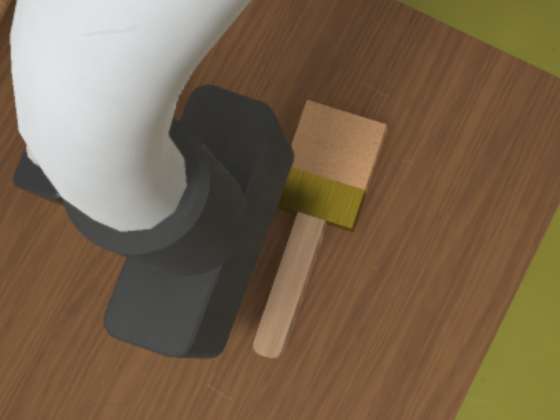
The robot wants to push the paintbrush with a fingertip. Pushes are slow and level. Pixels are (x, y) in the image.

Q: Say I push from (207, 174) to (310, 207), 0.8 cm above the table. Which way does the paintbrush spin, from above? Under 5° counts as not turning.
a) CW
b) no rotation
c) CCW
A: b
